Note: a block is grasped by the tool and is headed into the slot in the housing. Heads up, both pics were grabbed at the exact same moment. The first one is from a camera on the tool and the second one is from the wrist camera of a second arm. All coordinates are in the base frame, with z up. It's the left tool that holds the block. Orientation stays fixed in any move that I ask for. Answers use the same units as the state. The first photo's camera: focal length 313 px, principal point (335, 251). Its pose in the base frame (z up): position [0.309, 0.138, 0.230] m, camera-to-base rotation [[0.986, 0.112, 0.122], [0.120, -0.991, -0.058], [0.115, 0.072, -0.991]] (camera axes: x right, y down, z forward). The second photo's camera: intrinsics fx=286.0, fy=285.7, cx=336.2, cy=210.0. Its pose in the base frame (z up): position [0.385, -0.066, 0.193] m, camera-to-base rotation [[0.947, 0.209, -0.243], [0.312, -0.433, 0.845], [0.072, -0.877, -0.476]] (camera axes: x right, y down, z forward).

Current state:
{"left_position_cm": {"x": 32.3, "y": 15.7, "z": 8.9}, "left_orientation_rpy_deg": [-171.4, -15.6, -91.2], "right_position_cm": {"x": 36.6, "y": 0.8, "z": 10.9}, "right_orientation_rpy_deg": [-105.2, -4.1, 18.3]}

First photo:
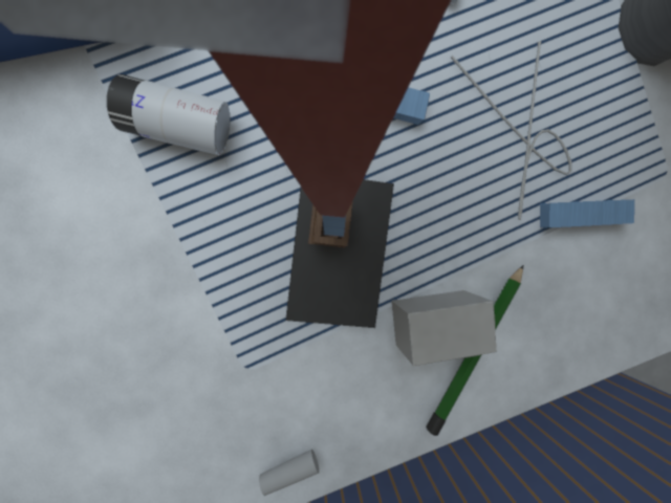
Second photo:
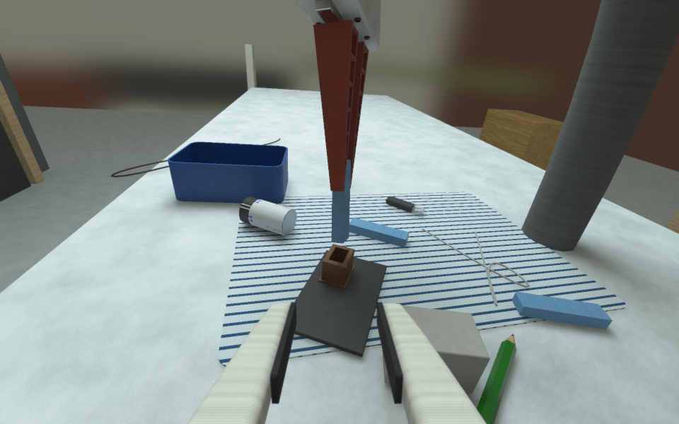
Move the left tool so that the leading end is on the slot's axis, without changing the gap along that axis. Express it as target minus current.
{"x": 0.0, "y": 0.0, "z": 0.0}
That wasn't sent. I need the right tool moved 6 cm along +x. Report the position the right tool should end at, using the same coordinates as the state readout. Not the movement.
{"x": 42.6, "y": 0.8, "z": 10.9}
